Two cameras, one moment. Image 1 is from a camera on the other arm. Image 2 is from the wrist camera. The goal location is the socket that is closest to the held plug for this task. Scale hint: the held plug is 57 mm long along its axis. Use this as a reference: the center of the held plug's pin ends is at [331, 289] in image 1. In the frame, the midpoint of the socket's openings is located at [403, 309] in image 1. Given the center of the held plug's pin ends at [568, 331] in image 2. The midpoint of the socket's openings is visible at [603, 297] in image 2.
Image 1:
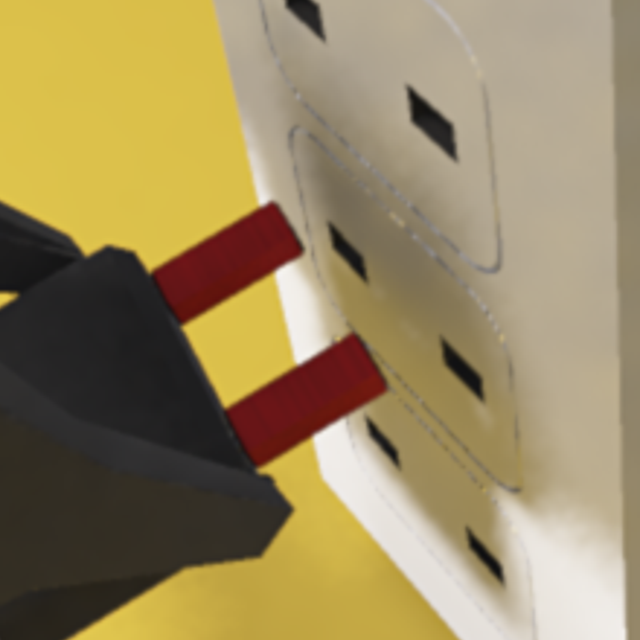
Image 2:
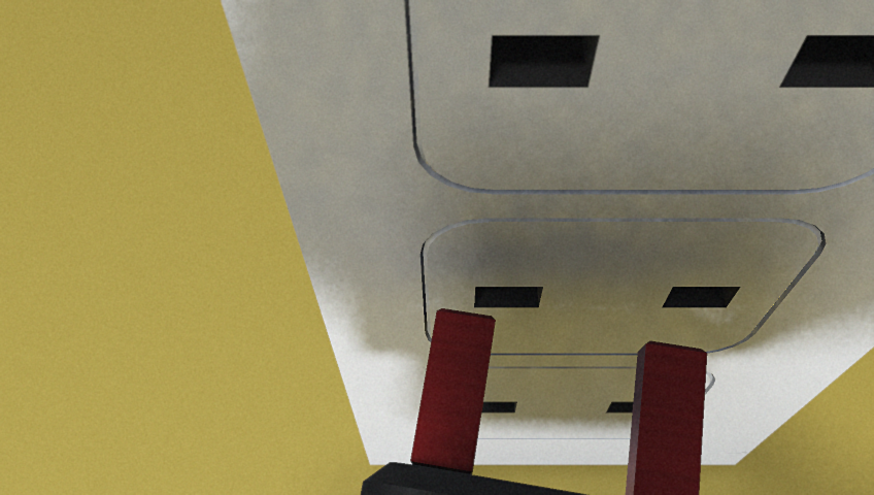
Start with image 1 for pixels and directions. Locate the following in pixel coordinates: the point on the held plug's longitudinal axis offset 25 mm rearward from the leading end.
[131, 408]

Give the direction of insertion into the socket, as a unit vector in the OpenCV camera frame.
[0.80, -0.47, 0.39]

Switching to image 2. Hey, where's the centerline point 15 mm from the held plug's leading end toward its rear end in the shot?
[551, 475]

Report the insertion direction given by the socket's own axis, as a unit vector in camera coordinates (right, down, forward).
[0.00, -0.86, 0.51]

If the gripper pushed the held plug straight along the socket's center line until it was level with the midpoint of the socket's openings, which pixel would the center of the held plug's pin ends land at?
[564, 283]

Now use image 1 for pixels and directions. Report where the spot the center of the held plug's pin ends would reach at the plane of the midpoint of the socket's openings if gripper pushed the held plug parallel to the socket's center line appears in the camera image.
[374, 263]

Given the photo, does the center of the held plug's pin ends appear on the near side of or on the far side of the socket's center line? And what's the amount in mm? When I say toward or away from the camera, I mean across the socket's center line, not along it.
0 mm

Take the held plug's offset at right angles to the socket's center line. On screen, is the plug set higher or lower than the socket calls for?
higher

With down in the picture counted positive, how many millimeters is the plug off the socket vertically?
-6 mm

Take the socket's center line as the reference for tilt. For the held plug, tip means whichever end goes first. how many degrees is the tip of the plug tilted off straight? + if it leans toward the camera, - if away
+15°

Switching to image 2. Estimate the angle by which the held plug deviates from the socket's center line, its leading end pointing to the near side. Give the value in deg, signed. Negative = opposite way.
+9

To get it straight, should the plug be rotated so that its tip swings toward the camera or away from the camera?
Away from the camera
